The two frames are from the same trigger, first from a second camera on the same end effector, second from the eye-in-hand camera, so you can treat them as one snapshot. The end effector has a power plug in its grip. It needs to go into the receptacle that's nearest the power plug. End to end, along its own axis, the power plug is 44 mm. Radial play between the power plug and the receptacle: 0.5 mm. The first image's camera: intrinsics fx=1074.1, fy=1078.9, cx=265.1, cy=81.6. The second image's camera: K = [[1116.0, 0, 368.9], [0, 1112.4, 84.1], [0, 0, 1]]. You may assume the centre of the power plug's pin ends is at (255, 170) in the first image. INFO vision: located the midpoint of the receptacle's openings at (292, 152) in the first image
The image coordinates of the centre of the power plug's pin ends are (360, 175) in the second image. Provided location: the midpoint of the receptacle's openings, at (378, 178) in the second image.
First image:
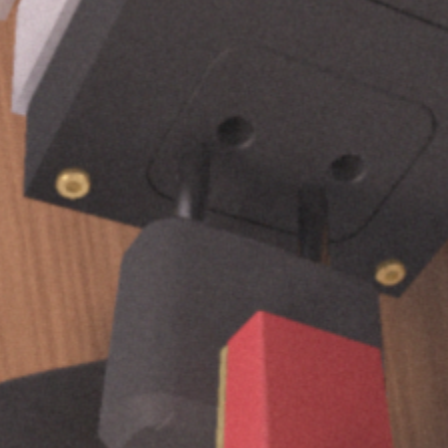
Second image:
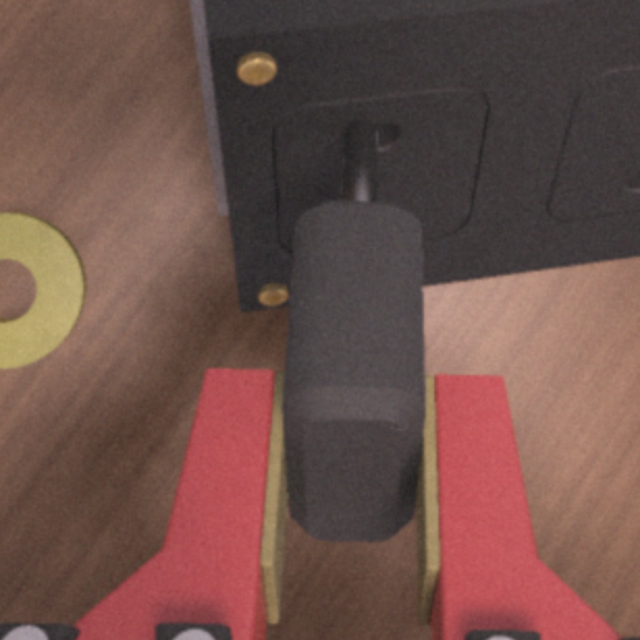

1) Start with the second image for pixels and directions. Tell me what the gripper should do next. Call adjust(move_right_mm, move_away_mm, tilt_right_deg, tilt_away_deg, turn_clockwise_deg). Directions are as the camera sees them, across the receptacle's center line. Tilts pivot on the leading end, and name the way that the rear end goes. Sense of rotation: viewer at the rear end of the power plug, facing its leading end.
adjust(2.5, 5.3, 10, 6, 0)
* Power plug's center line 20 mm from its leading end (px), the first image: (252, 289)
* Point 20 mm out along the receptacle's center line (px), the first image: (318, 252)
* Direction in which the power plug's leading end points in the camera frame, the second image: [0.01, -0.71, 0.71]
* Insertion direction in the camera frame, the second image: [-0.17, -0.75, 0.64]
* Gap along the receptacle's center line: 2.6 mm
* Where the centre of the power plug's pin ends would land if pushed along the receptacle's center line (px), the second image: (356, 160)
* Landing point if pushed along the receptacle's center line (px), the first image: (252, 158)
